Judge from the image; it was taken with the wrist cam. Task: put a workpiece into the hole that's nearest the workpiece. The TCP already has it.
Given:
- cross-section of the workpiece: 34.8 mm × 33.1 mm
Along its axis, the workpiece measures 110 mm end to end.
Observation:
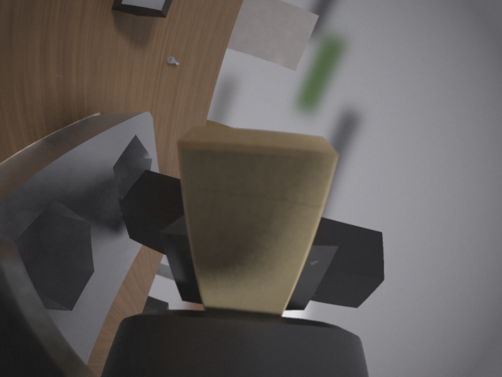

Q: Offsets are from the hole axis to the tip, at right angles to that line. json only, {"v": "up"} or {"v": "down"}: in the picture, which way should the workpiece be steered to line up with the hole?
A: {"v": "up"}

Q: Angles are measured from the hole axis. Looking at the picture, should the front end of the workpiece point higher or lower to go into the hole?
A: lower

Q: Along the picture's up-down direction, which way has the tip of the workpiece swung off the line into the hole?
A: Upward

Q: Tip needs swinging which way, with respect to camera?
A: Toward the camera.
